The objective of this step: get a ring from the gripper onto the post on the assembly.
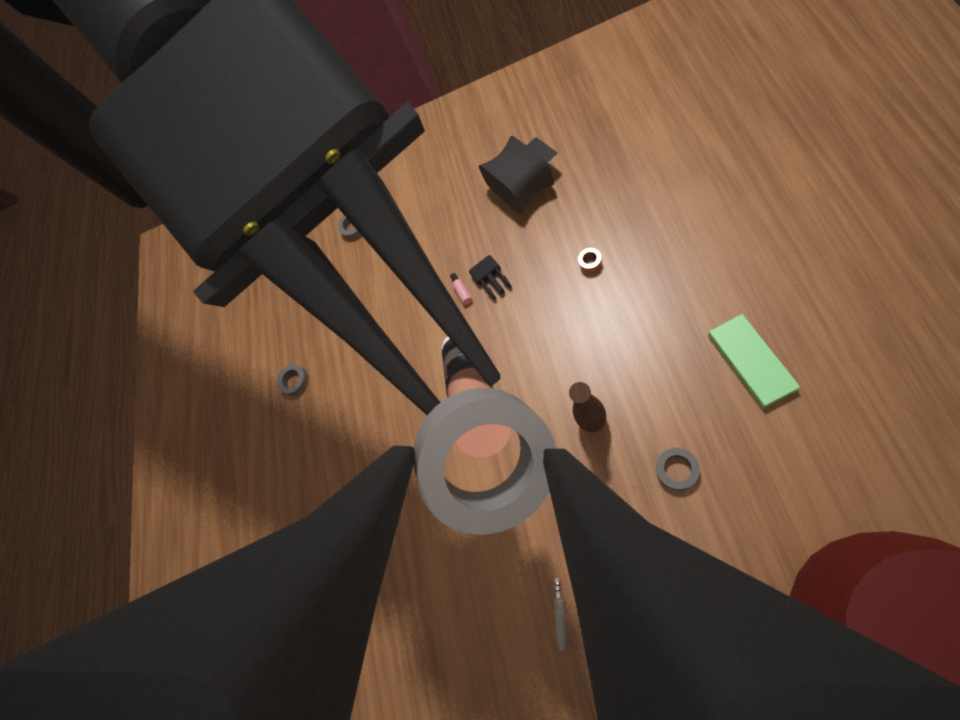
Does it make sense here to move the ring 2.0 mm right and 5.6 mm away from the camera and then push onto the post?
Not yet. Tilt the ring's rear end 7° left and 2° toward the camera, pivoting on its leading end. Then make that move, and push it straight on.
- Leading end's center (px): (479, 452)
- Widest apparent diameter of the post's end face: 58 px
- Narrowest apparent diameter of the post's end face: 55 px
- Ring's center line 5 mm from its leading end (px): (484, 460)
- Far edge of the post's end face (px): (489, 456)
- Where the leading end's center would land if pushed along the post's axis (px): (469, 413)
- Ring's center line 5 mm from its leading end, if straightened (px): (481, 460)
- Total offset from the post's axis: 5.9 mm
